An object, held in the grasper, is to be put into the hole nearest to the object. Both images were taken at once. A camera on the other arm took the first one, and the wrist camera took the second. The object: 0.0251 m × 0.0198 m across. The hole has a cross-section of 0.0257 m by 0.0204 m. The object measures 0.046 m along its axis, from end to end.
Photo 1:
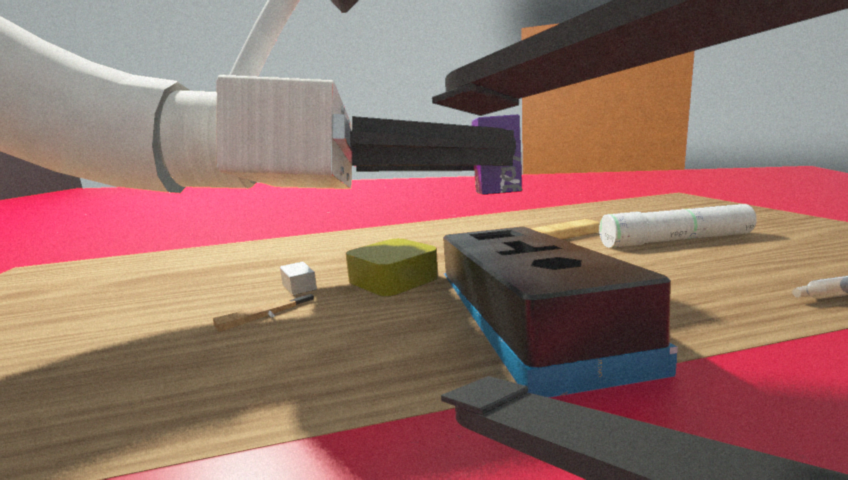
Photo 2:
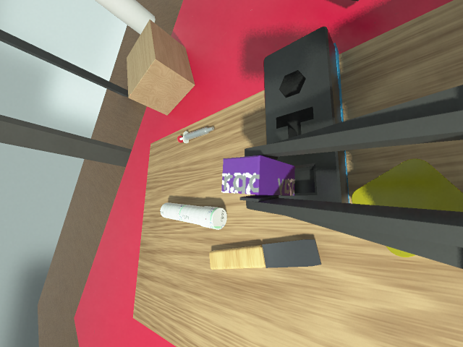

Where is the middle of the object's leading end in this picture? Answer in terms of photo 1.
(498, 192)
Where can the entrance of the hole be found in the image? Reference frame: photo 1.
(496, 234)
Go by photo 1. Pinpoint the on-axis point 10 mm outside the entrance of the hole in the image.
(495, 219)
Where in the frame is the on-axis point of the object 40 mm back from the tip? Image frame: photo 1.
(495, 127)
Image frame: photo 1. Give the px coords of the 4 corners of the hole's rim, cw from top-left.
(472, 234), (509, 230), (521, 235), (481, 239)
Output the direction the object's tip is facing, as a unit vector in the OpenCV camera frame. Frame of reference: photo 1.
[0.08, 0.98, 0.17]
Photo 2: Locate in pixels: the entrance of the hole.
(297, 180)
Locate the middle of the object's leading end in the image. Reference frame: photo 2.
(278, 180)
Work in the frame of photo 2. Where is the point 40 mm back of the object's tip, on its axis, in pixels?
(244, 175)
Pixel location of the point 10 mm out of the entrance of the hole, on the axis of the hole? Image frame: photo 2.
(291, 179)
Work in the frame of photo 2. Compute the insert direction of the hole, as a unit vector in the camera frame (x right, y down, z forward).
[0.64, 0.10, 0.76]
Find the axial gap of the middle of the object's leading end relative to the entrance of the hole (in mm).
26.1 mm
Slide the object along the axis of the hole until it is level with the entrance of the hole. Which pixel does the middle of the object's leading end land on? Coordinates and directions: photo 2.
(292, 183)
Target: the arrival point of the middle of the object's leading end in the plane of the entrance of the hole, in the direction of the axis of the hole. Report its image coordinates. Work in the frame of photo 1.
(500, 233)
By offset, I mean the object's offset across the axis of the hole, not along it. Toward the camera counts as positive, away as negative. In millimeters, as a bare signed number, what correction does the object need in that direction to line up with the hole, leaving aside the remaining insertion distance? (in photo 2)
3.0
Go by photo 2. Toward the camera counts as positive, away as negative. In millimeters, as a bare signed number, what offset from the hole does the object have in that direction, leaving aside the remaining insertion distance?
-3.0
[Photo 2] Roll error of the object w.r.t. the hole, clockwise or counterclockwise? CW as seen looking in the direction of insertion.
Clockwise
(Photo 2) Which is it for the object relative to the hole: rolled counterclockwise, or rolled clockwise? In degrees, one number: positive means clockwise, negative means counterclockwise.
5
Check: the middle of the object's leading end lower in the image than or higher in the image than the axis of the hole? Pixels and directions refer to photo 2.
Lower
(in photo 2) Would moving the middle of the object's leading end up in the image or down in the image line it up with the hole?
Up
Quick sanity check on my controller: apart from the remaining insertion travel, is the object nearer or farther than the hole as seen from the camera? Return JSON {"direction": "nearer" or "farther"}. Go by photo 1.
{"direction": "farther"}
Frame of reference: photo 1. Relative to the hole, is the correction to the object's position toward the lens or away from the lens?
Toward the lens
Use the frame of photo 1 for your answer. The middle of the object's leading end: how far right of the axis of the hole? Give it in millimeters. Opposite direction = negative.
2.7
